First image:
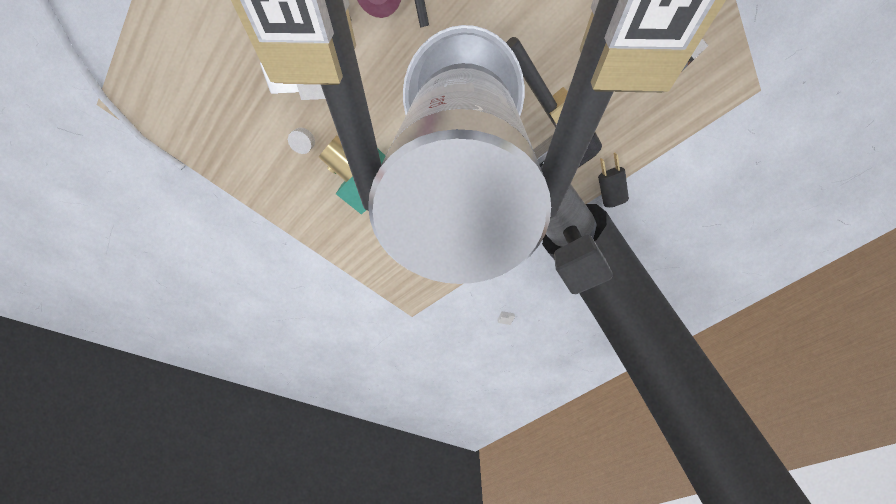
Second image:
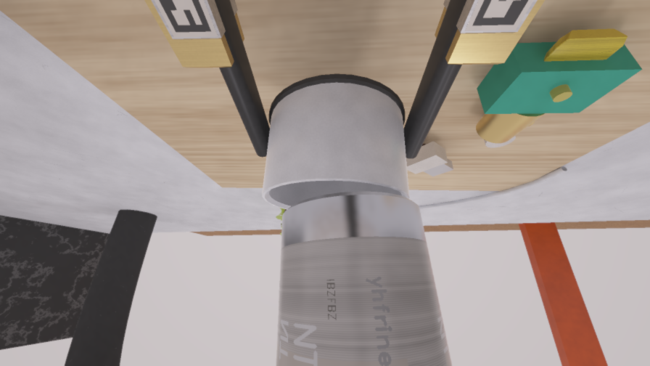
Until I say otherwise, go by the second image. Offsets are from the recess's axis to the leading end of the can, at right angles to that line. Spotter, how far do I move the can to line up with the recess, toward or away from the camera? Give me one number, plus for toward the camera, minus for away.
-8 mm
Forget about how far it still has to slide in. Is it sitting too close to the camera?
Yes
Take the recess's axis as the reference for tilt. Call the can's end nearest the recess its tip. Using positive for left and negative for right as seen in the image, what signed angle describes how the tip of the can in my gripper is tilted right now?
4°
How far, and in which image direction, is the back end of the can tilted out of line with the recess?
4° to the right
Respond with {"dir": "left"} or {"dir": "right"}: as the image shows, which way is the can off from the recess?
{"dir": "right"}
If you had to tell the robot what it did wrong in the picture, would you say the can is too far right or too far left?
I'd say it's too far right.
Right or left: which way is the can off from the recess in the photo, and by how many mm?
Right, 7 mm
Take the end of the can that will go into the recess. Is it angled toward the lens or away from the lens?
Away from the lens
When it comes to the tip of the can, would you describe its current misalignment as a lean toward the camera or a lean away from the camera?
Away
